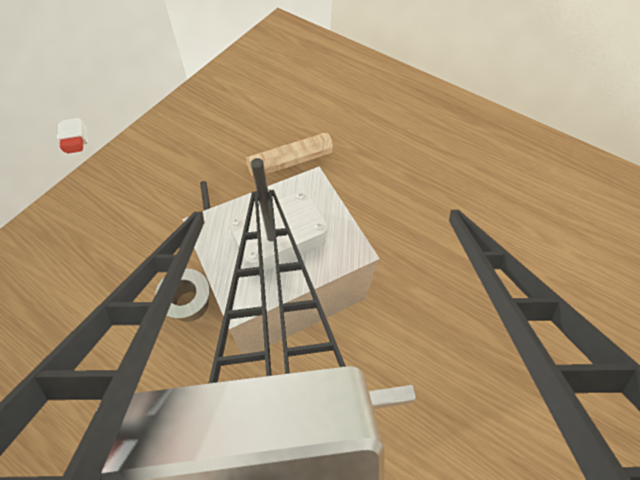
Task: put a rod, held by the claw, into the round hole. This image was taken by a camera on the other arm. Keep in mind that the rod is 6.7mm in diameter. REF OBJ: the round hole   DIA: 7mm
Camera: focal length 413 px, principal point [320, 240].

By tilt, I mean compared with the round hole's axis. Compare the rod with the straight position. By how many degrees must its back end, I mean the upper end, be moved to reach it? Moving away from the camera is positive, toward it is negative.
-2°
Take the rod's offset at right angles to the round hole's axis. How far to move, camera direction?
2.0 mm away from the camera.
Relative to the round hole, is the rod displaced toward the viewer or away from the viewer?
Toward the viewer
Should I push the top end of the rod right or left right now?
Right
